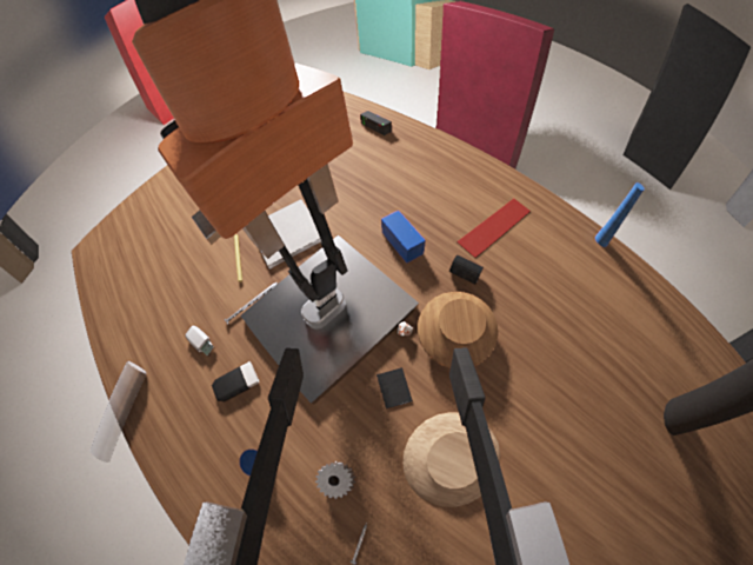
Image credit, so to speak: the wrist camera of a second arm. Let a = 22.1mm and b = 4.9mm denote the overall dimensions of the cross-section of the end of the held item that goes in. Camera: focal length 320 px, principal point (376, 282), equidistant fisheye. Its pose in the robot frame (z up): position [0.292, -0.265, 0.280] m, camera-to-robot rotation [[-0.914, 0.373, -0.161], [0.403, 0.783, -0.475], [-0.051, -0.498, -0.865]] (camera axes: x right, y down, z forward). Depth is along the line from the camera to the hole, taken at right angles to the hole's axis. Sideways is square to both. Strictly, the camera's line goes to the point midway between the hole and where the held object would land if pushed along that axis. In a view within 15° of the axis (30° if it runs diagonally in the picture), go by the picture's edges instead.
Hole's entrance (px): (326, 300)
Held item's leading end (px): (325, 298)
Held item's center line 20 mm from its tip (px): (324, 285)
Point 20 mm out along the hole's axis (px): (322, 290)
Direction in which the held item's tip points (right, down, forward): [-0.07, 0.60, 0.80]
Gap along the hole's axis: 2.1 mm
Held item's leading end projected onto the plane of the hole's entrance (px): (326, 299)
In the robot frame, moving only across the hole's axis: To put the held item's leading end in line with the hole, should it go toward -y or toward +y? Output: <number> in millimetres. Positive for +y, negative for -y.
1.0
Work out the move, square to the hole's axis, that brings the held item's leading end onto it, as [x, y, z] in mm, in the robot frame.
[-0.1, 1.0, 0.0]
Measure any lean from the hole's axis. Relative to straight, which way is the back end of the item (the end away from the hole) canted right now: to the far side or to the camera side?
Far side
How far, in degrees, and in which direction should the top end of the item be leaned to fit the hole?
9.5° to the left
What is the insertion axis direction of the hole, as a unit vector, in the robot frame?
[0.00, 0.00, -1.00]
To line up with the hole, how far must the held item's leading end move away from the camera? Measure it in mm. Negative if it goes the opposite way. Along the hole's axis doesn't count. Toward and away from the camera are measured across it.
-1.0
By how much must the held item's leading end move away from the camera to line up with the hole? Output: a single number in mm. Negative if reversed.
-1.0
